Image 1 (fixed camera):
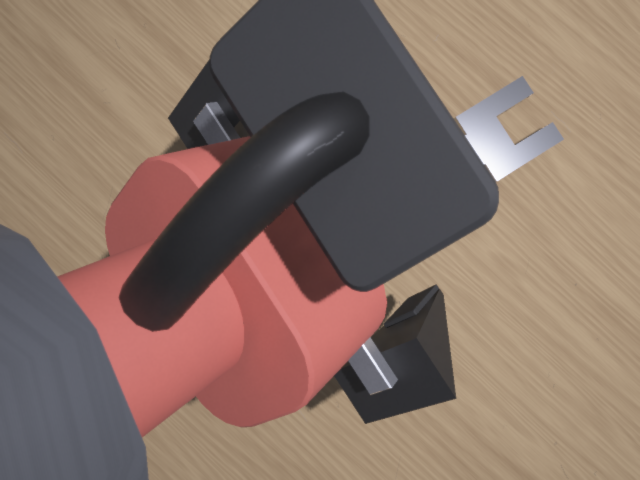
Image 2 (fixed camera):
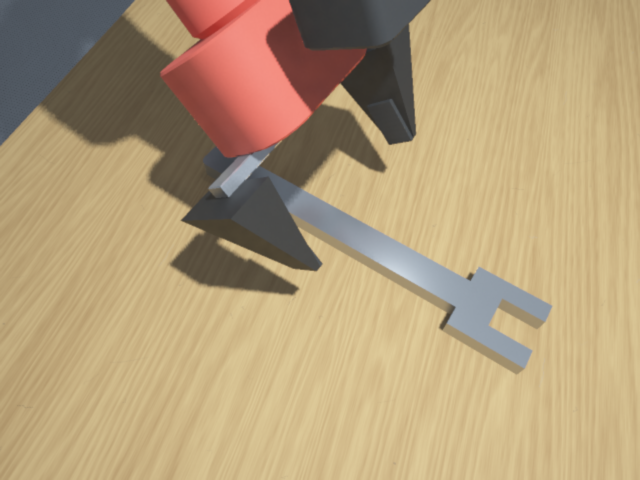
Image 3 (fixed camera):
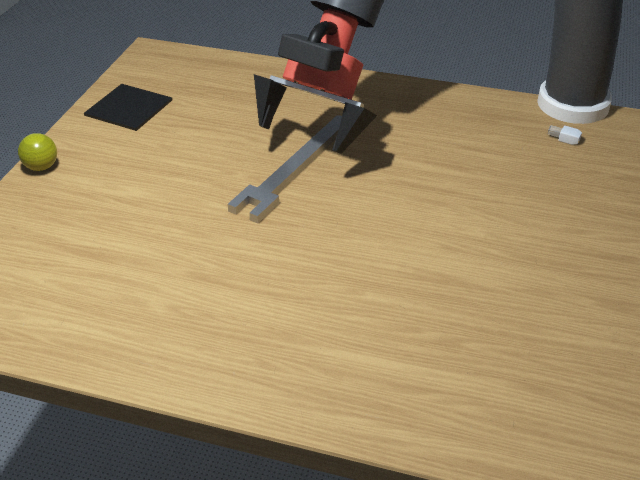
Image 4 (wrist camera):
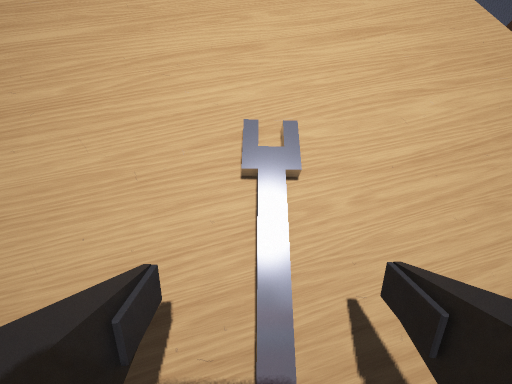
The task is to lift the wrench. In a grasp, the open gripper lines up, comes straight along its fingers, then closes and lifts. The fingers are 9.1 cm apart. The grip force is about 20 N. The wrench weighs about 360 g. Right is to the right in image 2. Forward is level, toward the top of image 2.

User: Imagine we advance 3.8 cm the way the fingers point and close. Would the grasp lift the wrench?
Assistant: Yes
